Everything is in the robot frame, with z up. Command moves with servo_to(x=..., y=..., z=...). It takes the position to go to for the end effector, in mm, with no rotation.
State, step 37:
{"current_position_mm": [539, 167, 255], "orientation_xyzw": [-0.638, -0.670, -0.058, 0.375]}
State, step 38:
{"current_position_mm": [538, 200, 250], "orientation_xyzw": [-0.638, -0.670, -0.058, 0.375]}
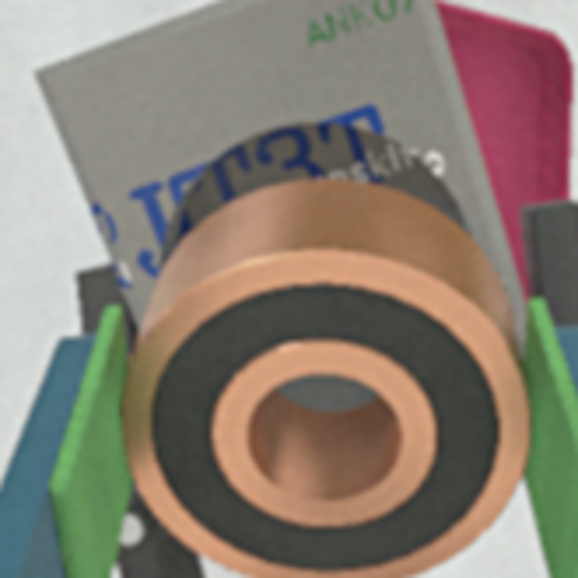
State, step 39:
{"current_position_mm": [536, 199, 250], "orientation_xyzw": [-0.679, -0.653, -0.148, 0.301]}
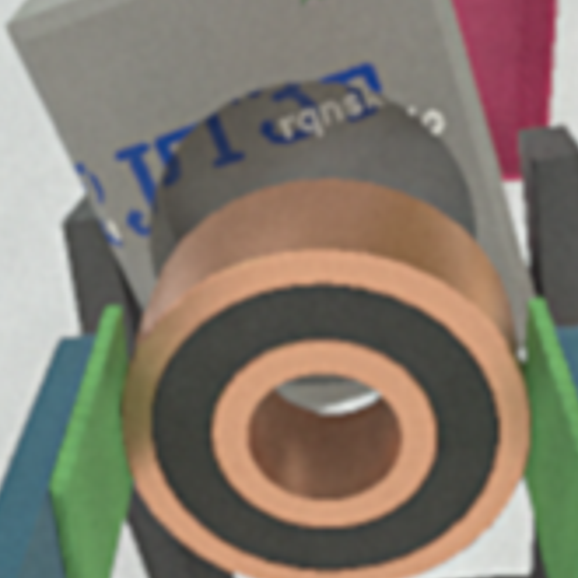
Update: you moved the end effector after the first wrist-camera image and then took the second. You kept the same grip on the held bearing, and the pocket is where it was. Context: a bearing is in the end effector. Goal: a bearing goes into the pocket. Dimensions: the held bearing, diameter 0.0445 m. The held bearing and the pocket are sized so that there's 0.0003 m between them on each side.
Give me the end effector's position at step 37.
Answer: [539, 167, 255]
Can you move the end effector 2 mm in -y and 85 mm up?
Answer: servo_to(x=536, y=197, z=335)
